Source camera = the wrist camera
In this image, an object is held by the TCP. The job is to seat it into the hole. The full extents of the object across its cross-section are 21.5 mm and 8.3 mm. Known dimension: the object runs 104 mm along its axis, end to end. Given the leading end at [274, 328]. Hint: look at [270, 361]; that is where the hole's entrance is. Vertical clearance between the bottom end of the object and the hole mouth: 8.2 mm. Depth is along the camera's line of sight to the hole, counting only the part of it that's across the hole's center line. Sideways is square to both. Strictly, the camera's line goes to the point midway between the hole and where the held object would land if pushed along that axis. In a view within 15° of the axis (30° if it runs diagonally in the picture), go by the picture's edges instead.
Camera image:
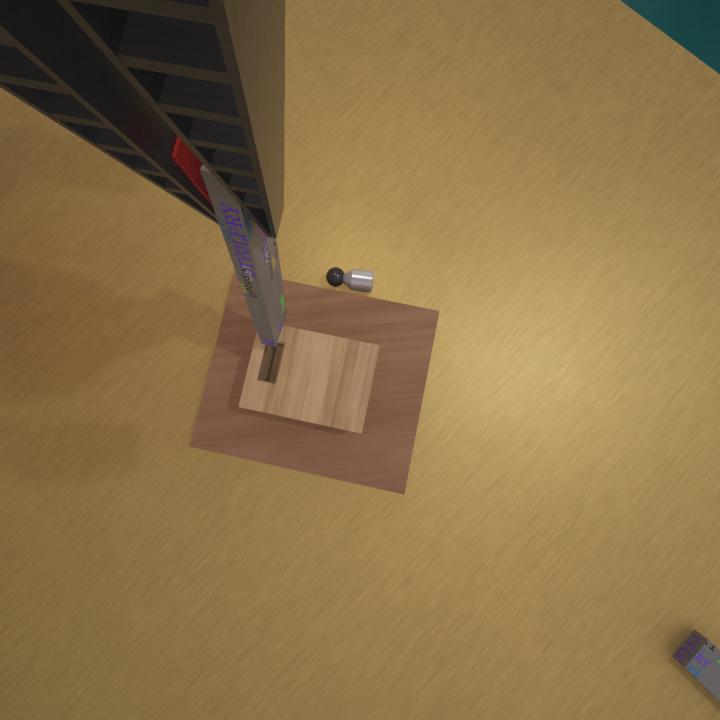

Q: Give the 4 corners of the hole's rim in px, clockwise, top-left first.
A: [266, 340], [283, 343], [274, 383], [256, 379]

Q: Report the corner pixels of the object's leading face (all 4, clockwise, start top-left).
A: [272, 310], [287, 313], [276, 347], [261, 343]

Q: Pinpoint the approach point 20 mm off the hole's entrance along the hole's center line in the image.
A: [258, 358]

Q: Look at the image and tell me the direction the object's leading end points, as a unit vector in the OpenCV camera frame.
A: [-0.14, 0.36, 0.92]

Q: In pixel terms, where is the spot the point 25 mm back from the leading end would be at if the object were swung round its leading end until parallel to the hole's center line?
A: [259, 318]

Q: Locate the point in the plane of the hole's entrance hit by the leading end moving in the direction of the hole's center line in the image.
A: [278, 331]

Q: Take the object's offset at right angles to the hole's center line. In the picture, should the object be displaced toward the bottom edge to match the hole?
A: Yes

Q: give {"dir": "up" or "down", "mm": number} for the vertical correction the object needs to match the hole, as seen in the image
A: {"dir": "down", "mm": 18.1}

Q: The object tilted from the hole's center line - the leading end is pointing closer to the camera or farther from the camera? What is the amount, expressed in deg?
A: 1° farther

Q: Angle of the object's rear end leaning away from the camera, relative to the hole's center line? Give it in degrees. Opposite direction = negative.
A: -1

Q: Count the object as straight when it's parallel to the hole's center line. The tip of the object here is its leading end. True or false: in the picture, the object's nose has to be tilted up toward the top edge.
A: True

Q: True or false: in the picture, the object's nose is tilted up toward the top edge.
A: False

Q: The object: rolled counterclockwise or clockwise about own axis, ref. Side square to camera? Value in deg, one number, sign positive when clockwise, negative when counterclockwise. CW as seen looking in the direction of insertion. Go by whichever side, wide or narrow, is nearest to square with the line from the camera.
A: 28

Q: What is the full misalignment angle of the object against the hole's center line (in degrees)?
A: 18
